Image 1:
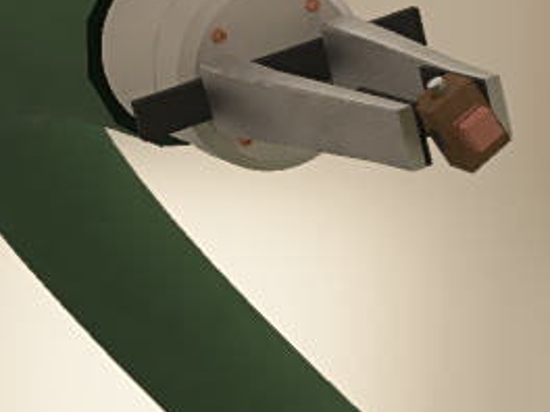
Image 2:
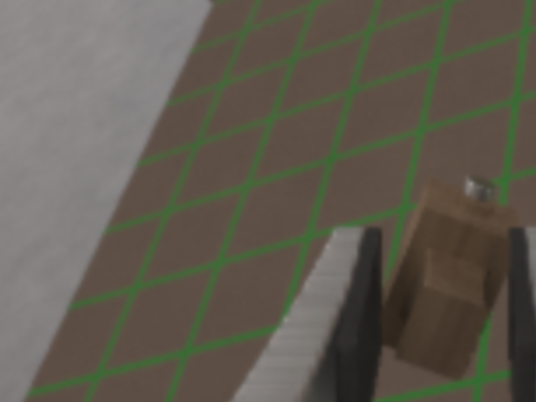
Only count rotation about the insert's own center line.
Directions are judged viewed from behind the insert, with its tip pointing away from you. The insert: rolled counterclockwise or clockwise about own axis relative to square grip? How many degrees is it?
clockwise, 22°
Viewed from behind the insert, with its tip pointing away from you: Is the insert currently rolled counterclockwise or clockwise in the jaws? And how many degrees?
clockwise, 22°
